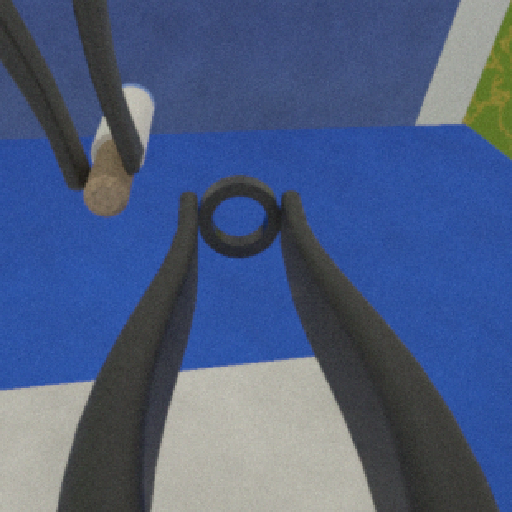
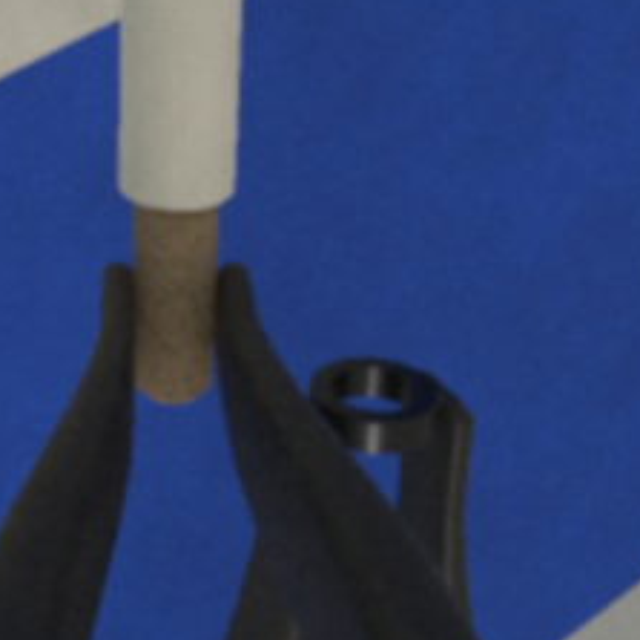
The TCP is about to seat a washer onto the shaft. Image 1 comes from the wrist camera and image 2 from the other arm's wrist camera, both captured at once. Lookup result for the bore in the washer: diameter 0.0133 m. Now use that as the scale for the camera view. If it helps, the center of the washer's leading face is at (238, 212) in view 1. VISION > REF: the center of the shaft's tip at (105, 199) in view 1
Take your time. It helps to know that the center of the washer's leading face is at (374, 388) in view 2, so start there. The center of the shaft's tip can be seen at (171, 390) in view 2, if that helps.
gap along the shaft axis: 5.9 mm
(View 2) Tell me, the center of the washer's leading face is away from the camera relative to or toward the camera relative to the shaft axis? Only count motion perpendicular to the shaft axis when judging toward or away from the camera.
away
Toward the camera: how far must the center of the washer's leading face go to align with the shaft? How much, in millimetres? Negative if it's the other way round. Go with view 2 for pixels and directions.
15.3
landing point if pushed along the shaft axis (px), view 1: (237, 202)
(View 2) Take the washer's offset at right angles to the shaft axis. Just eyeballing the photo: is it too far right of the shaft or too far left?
It's too far right.
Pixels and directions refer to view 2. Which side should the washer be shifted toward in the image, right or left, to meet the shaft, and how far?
Left, 30.1 mm
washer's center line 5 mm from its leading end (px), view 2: (371, 416)
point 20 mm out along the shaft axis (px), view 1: (95, 235)
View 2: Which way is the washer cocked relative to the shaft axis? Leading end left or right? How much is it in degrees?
0°
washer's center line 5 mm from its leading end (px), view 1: (239, 220)
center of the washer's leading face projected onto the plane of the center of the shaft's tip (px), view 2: (377, 354)
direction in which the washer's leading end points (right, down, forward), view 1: [0.00, -0.37, 0.93]
